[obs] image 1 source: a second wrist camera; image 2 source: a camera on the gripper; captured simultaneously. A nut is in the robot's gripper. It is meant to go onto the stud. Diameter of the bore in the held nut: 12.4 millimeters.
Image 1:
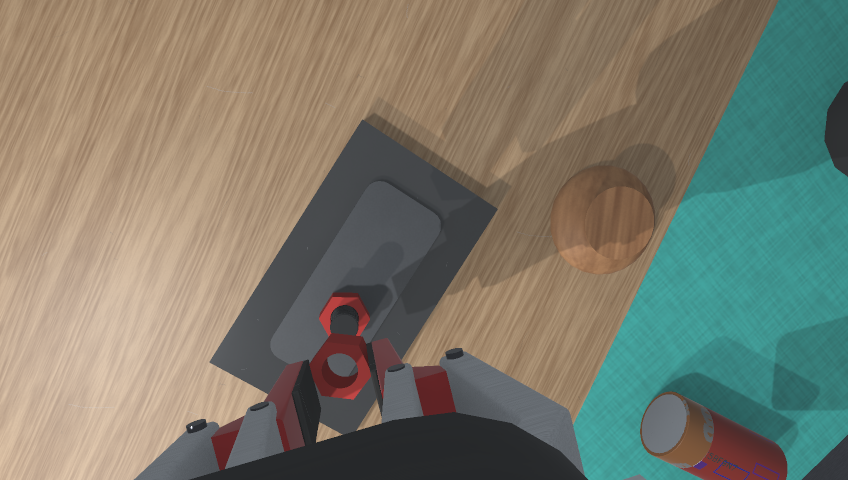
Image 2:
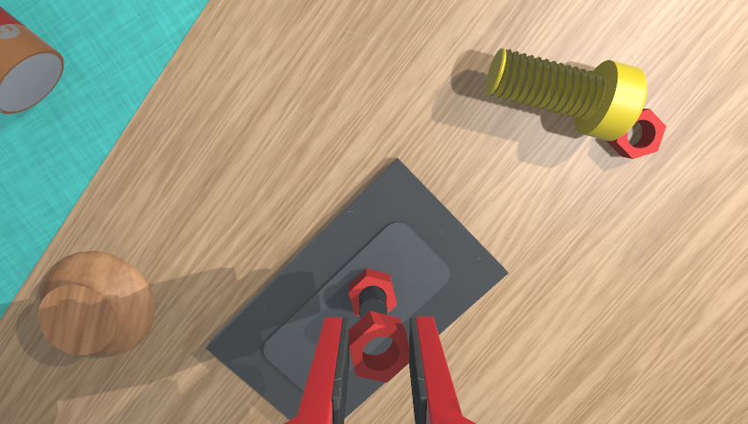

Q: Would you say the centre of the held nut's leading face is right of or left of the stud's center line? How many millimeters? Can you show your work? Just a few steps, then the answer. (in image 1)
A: Leading end at [344, 360], stud at [344, 327]
Gap along the axis ≈ 29.6 mm
Pushed straight on, it lands at [345, 336]
Its miss has a component of 1.4 px right
Scale that way ≈ 2.46 px/mm
Offset = 1.4 / 2.46 = 0.6 mm
Final answer: right, 0.6 mm
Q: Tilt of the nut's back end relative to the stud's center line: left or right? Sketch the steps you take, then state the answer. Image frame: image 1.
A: Leading end at [344, 360]
10 mm back along its center line: [340, 370]
If it were straight, that would be at [344, 369]
The difference has a component of 4.5 px left
At about 2.98 px/mm, that's 4.5 / 2.98 = 1.5 mm
Its back end leans asin(1.5 / 10) = 9° that way, so its leading end points right
Final answer: left
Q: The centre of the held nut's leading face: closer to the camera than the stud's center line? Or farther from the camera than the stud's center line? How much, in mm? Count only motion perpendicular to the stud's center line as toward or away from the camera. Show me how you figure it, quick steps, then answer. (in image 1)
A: Image 1: leading end at [344, 360], stud at [344, 327]
Image 2: leading end at [375, 338], stud at [373, 312]
Let g be the gap along the axis, d the offset away from image 1's camera, and s the offset to the right in image 1
s ≈ 0.6 mm
In image 1 it looks 11.4 mm out along the axis: 0.27 g + 0.96 d = 11.4
In image 2 it looks 9.0 mm out along the axis: 0.42 g - 0.87 d - 0.27 s = 9.0
Solving: g = 29.3 mm, d = 3.6 mm
Final answer: farther, 3.6 mm
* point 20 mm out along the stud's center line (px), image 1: [343, 342]
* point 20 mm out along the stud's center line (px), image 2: [373, 335]
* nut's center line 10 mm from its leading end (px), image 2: [380, 353]
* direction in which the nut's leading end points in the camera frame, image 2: [-0.18, -0.22, 0.96]
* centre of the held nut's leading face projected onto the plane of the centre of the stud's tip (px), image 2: [374, 304]
